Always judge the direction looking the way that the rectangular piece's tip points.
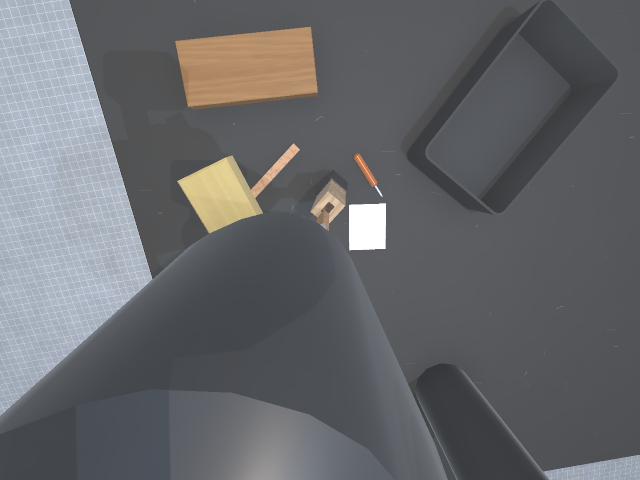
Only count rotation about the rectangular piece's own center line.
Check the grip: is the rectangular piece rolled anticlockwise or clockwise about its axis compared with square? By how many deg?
25.1° anticlockwise
